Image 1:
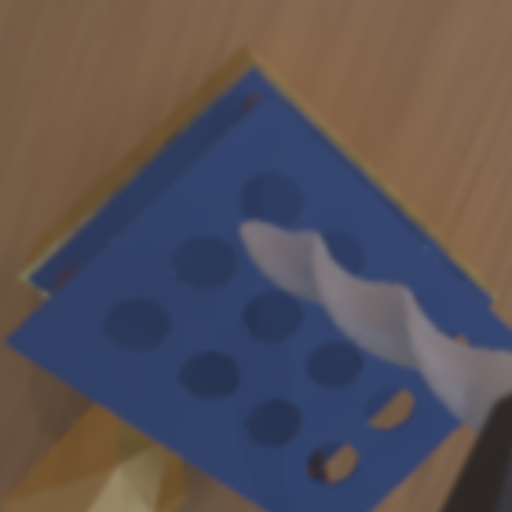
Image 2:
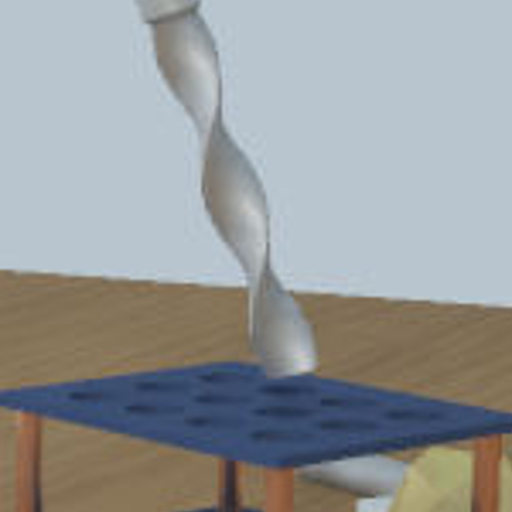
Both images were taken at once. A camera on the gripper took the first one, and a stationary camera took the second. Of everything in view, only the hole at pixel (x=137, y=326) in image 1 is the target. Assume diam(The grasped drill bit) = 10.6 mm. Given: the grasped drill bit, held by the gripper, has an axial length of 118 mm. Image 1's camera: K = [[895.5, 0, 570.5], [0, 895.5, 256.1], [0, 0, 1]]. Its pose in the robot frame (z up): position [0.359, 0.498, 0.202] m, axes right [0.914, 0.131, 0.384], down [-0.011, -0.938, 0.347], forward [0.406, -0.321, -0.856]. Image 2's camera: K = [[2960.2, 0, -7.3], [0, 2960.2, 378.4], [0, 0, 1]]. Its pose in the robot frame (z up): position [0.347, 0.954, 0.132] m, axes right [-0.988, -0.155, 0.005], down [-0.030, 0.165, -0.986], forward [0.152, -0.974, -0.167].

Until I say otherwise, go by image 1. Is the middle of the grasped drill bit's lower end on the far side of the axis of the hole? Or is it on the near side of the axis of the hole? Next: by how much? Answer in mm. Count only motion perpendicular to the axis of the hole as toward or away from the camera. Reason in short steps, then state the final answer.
Image 1: leading end at [266, 238], hole at [137, 326]
Image 2: leading end at [292, 372], hole at [414, 415]
Let g be the gap along the axis, d the offset away from image 1's camera, and s the offset to the right in image 1
s ≈ 22.3 mm
In image 1 it looks -15.9 mm out along the axis: 0.41 g + 0.9 d - 0.14 s = -15.9
In image 2 it looks 6.8 mm out along the axis: 0.98 g + 0.18 d - 0.01 s = 6.8
Solving: g = 10.7 mm, d = -19.1 mm
Answer: 19.1 mm to the near side
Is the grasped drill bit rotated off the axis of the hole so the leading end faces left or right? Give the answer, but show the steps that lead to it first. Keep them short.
Leading end at [266, 238]
50 mm back along its center line: [427, 345]
If it were straight, that would be at [303, 368]
The difference has a component of 128.1 px right
At about 7.74 px/mm, that's 128.1 / 7.74 = 16.6 mm
Its rear end leans asin(16.6 / 50) = 19° that way, so its leading end points left
Answer: Left
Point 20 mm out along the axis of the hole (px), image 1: [134, 377]
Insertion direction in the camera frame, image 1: [-0.38, -0.35, 0.86]
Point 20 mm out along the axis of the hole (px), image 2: [417, 305]
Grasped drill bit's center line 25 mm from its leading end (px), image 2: [247, 236]
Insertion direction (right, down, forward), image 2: [0.00, 0.99, 0.17]
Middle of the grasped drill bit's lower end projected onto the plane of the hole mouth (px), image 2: [291, 432]
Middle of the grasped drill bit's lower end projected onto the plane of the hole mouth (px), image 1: [261, 219]
